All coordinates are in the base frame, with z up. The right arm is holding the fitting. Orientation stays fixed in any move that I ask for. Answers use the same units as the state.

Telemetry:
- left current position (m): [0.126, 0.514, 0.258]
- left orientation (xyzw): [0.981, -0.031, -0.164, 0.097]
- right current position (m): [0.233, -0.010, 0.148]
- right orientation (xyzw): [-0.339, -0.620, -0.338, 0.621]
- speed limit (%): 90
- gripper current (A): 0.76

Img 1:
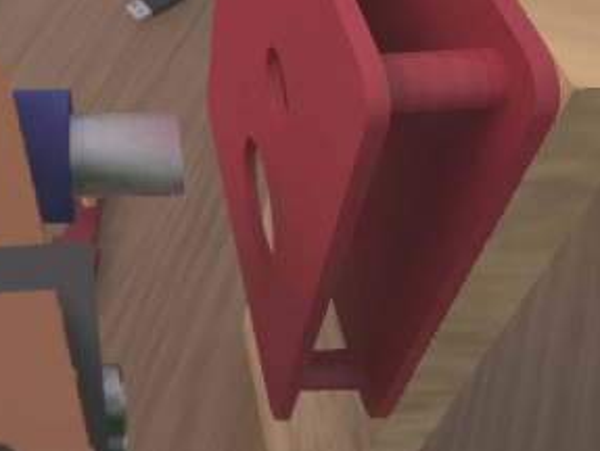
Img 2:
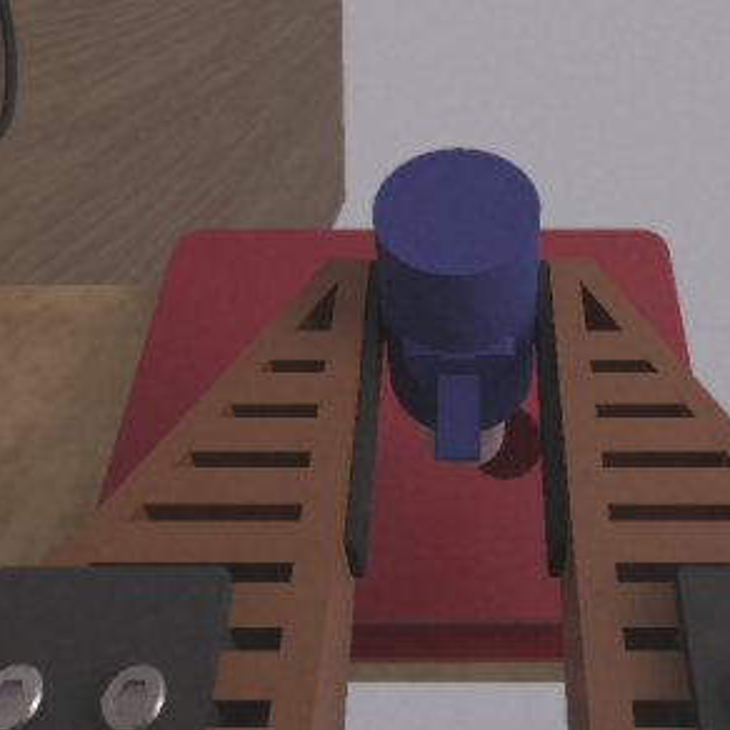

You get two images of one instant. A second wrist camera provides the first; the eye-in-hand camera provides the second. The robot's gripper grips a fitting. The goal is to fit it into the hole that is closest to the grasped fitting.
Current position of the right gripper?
[0.233, -0.010, 0.148]
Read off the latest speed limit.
90%
